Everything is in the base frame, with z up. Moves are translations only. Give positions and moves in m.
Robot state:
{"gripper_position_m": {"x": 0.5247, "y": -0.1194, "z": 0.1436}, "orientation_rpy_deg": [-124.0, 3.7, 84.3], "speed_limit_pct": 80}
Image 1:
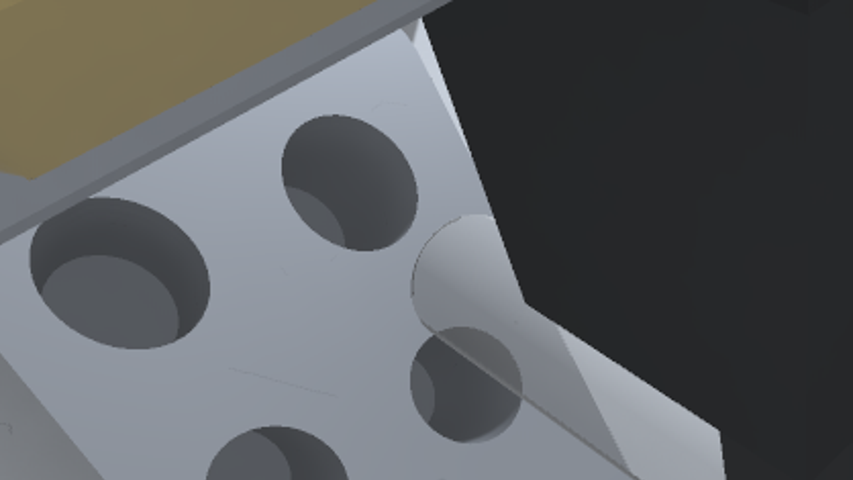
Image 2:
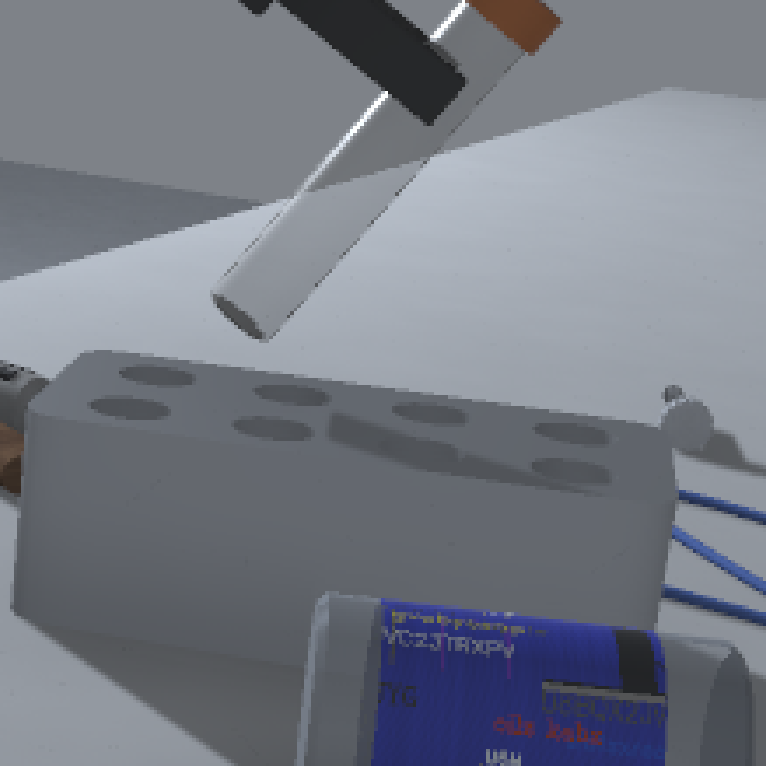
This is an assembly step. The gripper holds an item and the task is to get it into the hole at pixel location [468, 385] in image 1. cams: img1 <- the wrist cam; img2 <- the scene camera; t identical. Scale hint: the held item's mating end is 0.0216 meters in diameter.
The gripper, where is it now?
{"x": 0.5247, "y": -0.1194, "z": 0.1436}
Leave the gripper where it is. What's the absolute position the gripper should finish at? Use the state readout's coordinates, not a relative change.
{"x": 0.5247, "y": -0.1194, "z": 0.1436}
